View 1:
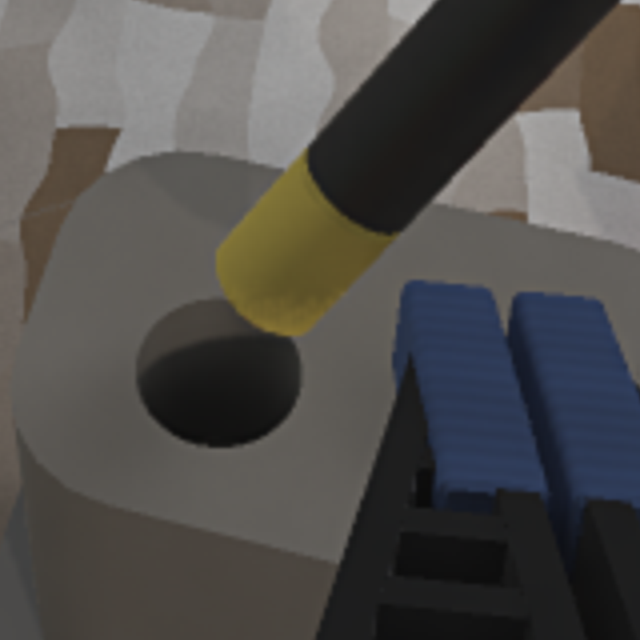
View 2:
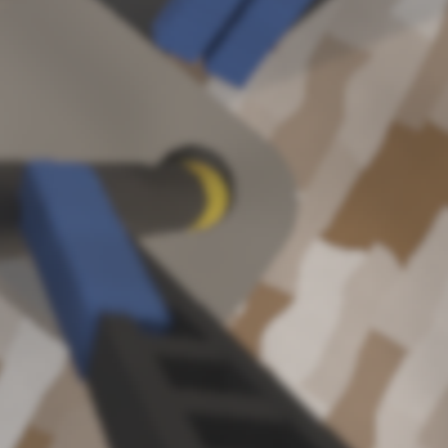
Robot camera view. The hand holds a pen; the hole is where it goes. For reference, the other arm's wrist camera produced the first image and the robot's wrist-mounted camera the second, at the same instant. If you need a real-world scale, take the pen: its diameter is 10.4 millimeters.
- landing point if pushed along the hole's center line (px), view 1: (256, 347)
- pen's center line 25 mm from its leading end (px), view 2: (156, 198)
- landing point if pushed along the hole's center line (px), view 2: (170, 192)
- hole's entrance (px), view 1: (218, 371)
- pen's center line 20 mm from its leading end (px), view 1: (398, 141)
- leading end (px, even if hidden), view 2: (193, 195)
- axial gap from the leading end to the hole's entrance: 0.0091 m
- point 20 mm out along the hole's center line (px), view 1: (223, 248)
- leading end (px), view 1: (259, 293)
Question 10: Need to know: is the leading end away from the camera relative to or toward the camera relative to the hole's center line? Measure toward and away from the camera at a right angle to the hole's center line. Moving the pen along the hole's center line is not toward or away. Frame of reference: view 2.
toward
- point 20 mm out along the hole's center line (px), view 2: (248, 194)
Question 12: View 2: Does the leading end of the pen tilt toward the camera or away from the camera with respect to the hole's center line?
away
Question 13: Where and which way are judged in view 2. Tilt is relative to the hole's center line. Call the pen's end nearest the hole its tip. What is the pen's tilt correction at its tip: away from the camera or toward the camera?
The tip needs 34.7° toward the camera.
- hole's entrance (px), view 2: (193, 187)
